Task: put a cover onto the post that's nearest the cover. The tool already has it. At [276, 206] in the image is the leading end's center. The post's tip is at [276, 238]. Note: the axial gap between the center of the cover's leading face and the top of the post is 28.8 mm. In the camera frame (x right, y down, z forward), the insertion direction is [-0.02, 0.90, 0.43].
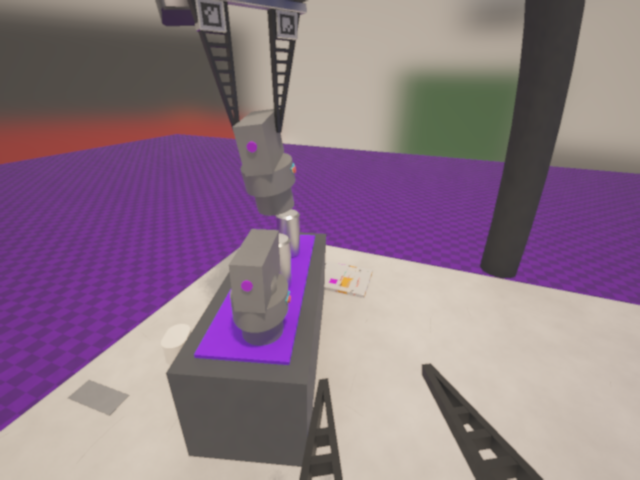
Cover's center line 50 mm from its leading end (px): [263, 151]
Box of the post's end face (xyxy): [264, 233, 288, 244]
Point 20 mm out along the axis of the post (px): [275, 218]
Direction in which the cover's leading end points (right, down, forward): [0.12, 0.84, 0.53]
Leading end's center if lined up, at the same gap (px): [274, 209]
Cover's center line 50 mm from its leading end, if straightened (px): [273, 149]
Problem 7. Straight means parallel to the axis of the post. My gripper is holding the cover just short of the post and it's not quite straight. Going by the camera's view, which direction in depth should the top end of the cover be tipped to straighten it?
Away from the camera
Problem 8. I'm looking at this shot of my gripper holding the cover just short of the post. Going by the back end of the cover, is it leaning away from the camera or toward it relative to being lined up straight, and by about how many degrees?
Toward the camera, 5°
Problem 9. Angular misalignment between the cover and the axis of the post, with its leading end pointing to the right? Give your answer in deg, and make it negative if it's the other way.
9
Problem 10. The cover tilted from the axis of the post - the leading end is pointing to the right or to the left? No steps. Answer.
Right
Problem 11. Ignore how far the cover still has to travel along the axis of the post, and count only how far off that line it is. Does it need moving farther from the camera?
No.
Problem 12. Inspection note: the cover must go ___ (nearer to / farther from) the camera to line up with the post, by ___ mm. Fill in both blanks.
Nearer to, 5.4 mm
